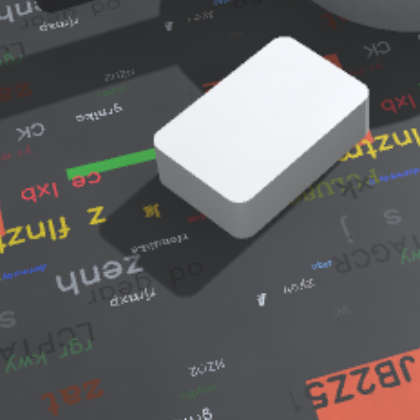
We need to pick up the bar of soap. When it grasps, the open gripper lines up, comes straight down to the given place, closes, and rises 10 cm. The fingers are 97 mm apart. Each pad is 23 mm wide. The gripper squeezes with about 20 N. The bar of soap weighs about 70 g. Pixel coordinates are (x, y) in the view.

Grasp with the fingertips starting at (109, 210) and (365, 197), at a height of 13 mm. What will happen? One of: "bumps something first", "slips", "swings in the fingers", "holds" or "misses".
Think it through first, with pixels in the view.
Way in: clear.
The fingers overlap it by 9 mm from their tips.
They meet a corner or a slope.
That's too steep for friction to hold.
Answer: slips
